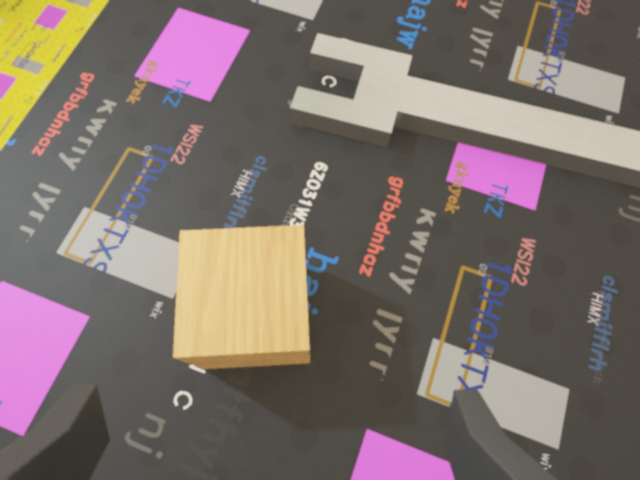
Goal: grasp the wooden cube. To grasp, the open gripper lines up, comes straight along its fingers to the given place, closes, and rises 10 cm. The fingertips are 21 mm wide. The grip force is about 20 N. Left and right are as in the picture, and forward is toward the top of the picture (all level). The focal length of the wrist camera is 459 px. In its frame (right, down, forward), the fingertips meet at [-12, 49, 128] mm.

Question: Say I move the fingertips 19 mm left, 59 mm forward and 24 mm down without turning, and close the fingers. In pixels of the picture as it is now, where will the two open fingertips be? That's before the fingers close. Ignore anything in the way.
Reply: [107, 243] and [365, 247]

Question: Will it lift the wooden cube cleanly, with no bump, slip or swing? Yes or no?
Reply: No

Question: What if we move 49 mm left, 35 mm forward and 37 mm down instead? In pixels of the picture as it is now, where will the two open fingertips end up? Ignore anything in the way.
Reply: [30, 314] and [284, 318]

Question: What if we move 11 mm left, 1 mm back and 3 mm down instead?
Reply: [68, 416] and [406, 420]

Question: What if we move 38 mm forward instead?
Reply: [123, 282] and [436, 287]

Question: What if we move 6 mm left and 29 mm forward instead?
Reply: [98, 309] and [418, 314]

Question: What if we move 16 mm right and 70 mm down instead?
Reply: [212, 412] and [439, 415]
